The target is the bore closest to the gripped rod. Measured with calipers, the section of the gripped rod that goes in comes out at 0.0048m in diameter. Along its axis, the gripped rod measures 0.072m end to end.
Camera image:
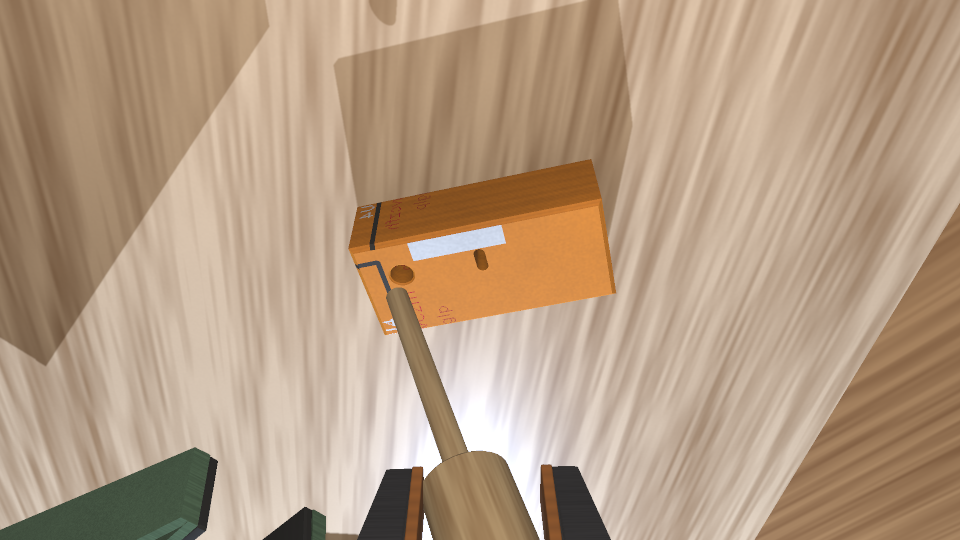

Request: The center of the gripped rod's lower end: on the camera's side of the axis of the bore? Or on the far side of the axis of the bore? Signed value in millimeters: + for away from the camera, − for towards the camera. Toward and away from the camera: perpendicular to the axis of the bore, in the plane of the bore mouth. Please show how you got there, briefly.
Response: Leading end at (397,296), bore at (401,275)
Gap along the axis ≈ 7.2 mm
Pushed straight in, it lands at (399,275)
Its miss has a component of 0.6 px away from the camera
Scale that way ≈ 3.51 px/mm
Offset = 0.6 / 3.51 = 0.2 mm
=> +0.2

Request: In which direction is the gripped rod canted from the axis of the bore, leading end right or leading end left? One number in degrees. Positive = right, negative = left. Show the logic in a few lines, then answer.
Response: Leading end at (397,296)
50 mm back along its center line: (465,483)
If it were straight, that would be at (372,493)
The difference has a component of 90.8 px right
At about 6.1 px/mm, that's 90.8 / 6.1 = 14.9 mm
Its tail end leans asin(14.9 / 50) = 17° that way, so its leading end points left
=> -17

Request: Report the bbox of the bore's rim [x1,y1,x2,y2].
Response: [390, 265, 413, 284]

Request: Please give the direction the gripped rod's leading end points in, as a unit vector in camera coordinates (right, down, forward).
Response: [-0.31, -0.60, 0.74]

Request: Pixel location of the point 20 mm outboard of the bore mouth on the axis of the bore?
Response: (394,336)
